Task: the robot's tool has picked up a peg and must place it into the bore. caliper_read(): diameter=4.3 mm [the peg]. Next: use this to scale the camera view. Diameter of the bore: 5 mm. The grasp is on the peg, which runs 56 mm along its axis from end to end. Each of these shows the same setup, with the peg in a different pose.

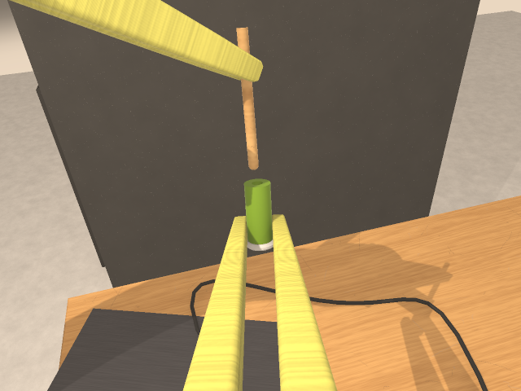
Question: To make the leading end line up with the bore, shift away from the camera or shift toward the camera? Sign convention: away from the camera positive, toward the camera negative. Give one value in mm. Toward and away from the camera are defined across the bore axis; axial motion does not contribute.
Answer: +0.5
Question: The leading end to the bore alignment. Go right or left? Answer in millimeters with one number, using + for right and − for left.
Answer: +1.1
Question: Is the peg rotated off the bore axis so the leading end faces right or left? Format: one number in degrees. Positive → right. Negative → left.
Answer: +1.4
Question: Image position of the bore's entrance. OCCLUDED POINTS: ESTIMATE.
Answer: [257, 183]
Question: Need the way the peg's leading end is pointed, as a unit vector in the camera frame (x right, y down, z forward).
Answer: [0.07, 0.92, 0.39]

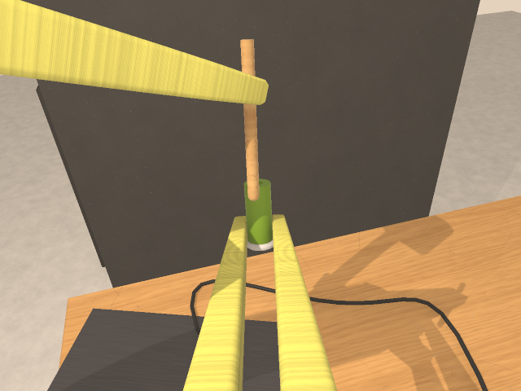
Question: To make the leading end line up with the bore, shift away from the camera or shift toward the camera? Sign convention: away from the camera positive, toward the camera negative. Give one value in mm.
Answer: +25.9
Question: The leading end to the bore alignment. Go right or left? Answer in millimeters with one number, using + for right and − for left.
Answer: +1.7
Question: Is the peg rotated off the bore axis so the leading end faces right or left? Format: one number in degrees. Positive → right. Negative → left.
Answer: -0.9
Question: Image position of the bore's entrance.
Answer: [257, 183]
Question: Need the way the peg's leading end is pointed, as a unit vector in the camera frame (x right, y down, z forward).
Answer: [0.03, 0.92, 0.40]

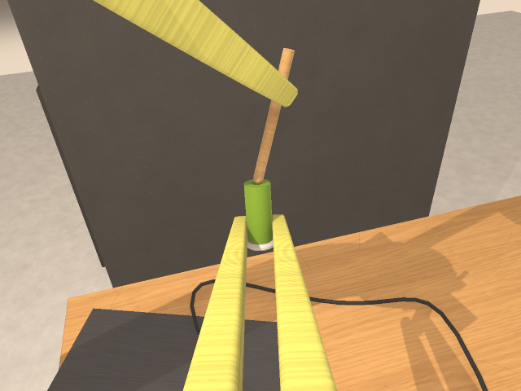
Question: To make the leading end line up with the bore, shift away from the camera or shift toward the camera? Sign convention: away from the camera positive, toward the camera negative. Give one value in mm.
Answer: 0.0
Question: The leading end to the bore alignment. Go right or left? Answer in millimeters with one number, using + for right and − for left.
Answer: -0.1
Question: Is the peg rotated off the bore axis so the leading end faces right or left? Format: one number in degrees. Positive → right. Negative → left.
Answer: -14.8
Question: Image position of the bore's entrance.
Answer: [257, 183]
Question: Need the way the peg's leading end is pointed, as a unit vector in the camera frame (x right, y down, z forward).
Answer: [-0.21, 0.85, 0.47]

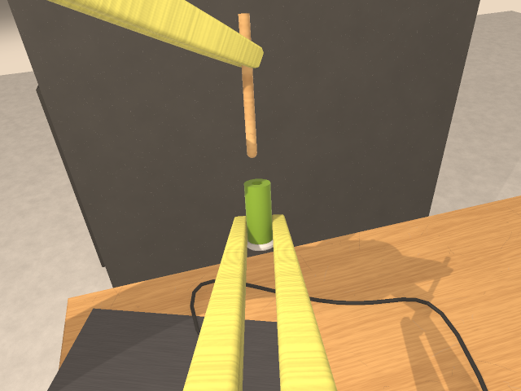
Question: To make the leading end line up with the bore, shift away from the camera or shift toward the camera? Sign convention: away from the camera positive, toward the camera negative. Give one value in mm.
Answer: -0.9
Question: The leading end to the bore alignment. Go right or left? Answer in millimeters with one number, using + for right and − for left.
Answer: +1.5
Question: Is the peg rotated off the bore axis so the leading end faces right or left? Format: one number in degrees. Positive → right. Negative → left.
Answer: 0.0
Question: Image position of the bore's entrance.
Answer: [257, 183]
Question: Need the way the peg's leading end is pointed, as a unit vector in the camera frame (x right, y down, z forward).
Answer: [0.05, 0.93, 0.35]
